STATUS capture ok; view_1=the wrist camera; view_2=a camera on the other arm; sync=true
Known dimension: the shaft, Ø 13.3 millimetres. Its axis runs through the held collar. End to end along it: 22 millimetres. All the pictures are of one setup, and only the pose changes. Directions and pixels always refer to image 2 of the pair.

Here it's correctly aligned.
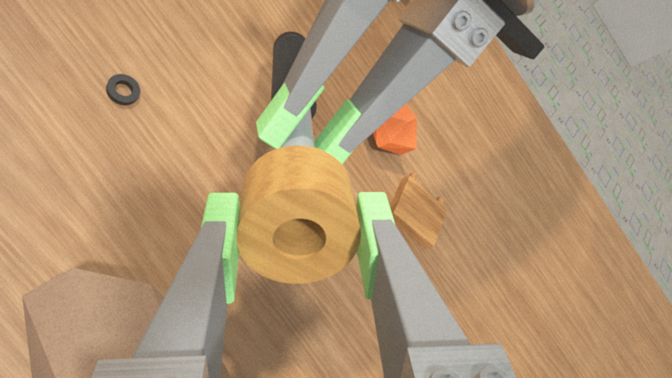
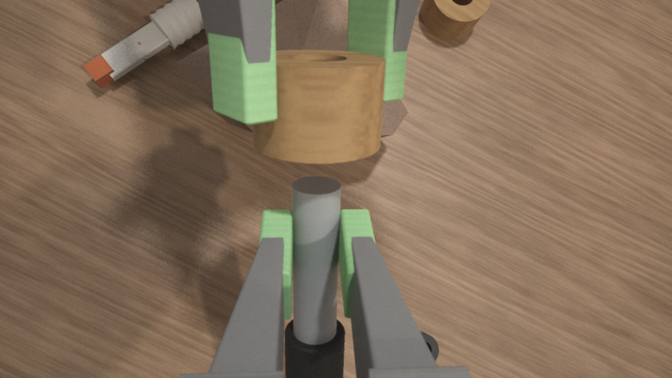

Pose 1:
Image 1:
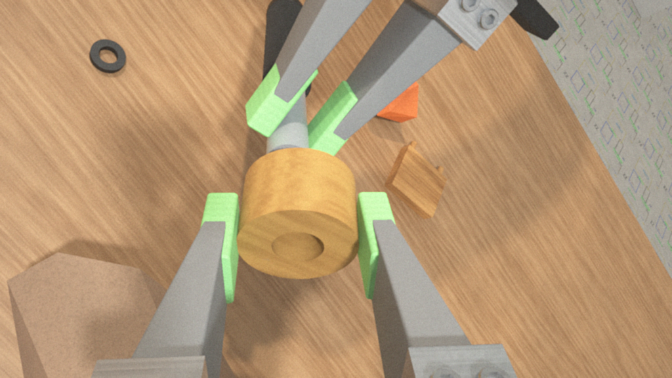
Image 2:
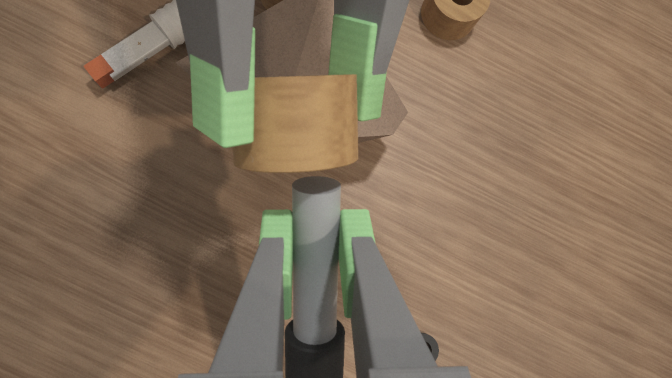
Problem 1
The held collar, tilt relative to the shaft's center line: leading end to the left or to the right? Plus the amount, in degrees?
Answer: 3° right
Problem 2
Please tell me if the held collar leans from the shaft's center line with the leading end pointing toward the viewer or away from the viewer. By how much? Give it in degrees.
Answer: 9° toward
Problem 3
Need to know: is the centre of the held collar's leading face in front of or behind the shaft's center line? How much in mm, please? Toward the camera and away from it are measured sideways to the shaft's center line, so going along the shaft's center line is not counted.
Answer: 1.1 mm behind
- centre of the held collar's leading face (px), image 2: (296, 160)
